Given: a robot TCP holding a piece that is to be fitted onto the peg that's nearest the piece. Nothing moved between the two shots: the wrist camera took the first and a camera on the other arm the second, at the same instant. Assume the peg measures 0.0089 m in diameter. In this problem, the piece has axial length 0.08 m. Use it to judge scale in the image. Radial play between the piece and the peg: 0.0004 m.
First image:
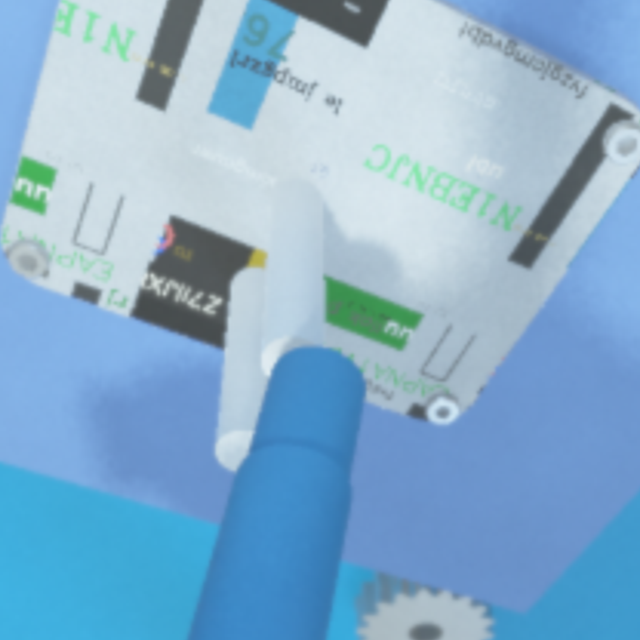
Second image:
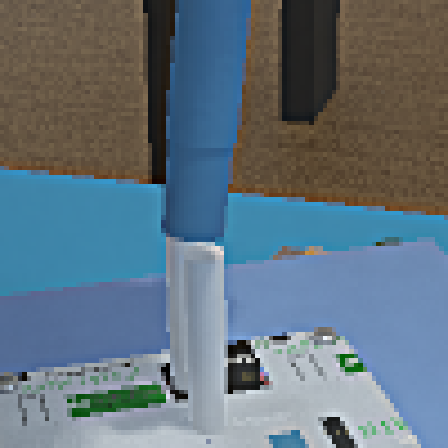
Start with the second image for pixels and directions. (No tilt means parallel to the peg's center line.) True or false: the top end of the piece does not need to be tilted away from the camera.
True

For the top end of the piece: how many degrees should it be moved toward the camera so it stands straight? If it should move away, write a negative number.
+6.5°

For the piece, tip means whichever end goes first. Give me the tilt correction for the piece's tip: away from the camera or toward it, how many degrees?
Away from the camera, 6.5°

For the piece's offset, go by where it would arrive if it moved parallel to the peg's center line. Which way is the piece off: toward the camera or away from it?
Toward the camera, 3 mm.

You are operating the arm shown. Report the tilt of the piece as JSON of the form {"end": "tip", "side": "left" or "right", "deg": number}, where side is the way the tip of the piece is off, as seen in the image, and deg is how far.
{"end": "tip", "side": "left", "deg": 6.2}

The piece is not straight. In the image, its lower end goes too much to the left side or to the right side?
left

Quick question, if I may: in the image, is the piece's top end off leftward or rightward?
It is off 6.2° rightward.

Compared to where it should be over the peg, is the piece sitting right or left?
left
